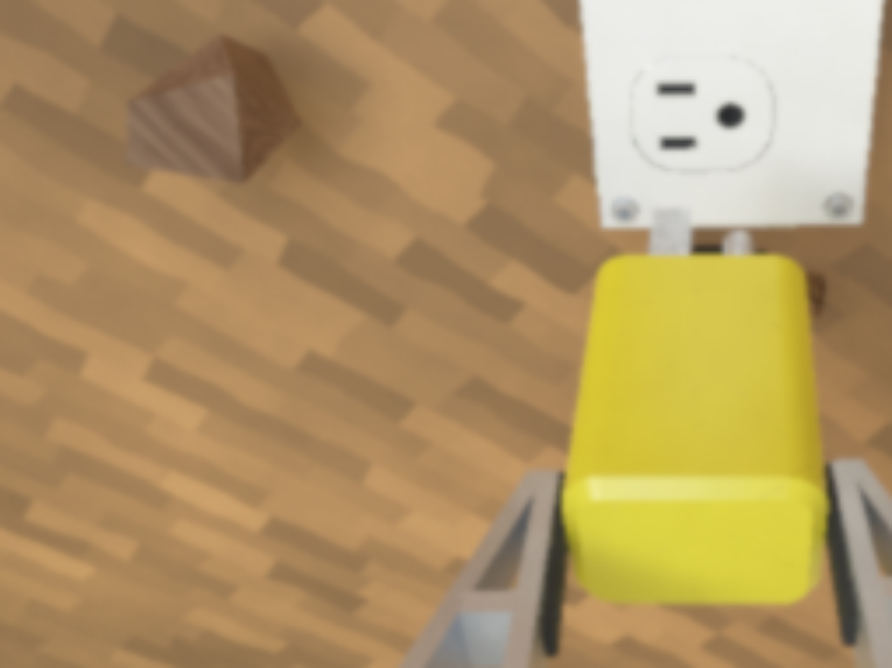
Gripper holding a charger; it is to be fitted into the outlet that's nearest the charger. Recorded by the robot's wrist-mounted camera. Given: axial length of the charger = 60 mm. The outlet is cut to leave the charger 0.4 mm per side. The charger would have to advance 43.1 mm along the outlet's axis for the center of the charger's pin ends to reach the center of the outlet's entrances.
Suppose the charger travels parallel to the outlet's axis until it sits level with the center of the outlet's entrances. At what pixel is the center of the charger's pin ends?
(701, 114)

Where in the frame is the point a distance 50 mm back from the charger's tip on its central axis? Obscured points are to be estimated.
(697, 485)

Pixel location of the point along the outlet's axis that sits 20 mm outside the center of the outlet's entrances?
(702, 168)

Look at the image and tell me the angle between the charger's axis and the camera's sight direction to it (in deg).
39°

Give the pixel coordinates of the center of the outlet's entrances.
(702, 116)

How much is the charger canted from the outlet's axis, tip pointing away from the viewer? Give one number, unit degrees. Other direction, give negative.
-3

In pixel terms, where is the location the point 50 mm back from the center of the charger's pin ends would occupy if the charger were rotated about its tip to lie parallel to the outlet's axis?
(707, 473)

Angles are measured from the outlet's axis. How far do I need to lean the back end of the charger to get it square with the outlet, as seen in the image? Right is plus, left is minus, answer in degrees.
2°

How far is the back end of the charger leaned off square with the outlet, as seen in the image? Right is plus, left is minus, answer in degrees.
-2°

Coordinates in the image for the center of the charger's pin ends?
(703, 239)
